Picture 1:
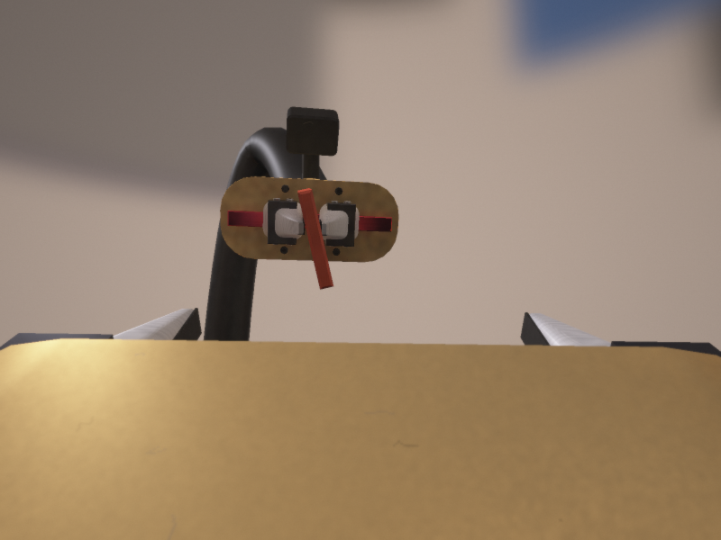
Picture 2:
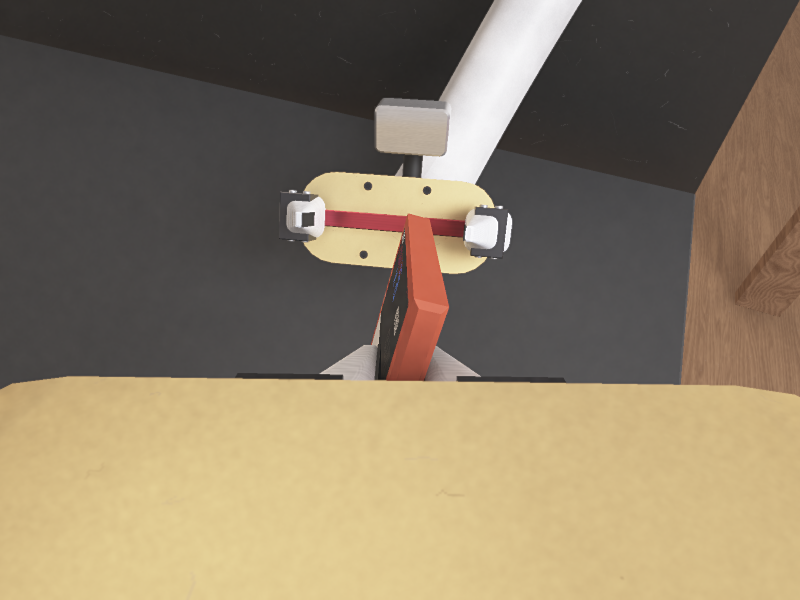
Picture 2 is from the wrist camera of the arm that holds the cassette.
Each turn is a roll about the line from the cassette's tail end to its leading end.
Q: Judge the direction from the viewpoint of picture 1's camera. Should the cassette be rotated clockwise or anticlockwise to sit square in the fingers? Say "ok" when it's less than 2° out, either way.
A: clockwise
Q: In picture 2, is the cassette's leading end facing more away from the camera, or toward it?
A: away
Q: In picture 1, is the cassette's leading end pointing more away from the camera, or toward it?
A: toward
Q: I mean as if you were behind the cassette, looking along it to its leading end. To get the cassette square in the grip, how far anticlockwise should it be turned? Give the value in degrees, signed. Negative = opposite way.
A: 15
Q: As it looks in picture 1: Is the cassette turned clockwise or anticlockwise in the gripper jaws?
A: anticlockwise
